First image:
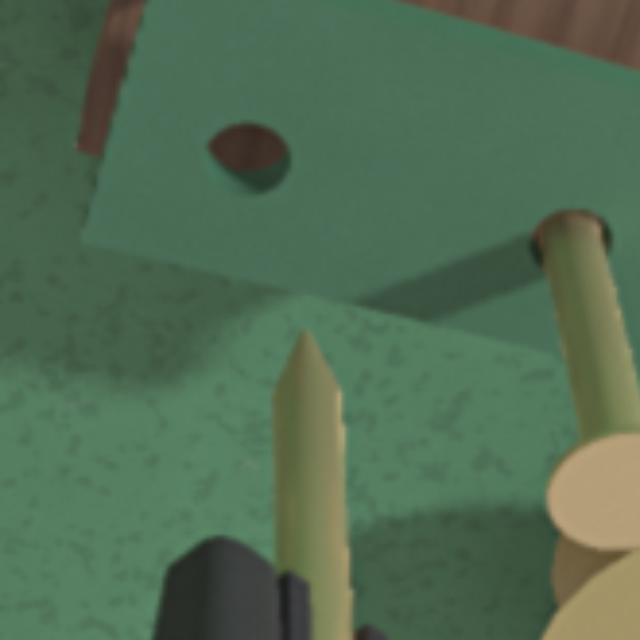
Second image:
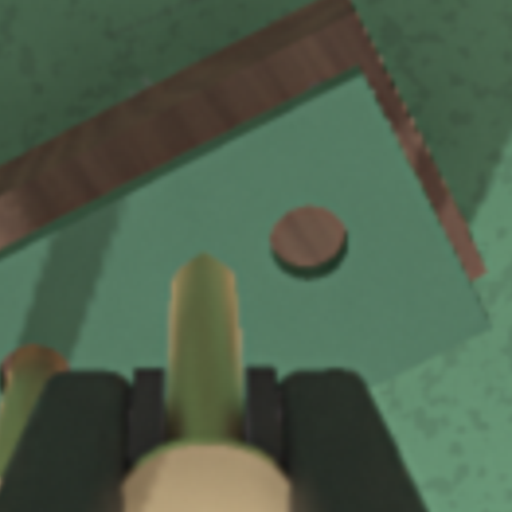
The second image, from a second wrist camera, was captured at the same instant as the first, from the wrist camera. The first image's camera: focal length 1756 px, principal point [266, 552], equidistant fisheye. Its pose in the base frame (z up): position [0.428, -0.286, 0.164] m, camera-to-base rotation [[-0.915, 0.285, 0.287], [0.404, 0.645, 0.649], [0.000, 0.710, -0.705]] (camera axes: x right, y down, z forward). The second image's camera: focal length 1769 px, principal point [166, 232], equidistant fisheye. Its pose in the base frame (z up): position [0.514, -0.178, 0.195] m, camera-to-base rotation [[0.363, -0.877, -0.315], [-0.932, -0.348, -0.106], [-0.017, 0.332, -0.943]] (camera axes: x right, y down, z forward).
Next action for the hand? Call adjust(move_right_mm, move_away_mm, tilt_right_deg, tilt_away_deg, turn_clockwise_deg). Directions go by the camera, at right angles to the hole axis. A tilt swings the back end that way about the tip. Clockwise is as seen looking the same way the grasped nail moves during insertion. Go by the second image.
adjust(10.0, 4.4, 0, 0, 0)
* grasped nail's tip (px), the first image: [304, 332]
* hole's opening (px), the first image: [247, 160]
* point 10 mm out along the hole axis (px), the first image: [246, 223]
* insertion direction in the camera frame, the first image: [0.00, -0.71, 0.70]
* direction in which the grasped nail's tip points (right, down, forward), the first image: [0.00, -0.71, 0.70]
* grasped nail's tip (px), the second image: [204, 255]
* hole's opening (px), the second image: [309, 243]
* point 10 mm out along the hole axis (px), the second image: [315, 279]
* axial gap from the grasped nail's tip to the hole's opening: 12.6 mm
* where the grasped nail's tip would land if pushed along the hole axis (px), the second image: [203, 211]
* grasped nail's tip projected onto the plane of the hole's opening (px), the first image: [302, 248]

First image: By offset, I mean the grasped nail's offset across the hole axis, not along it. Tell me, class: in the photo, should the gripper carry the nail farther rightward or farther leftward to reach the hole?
It should carry it farther leftward.
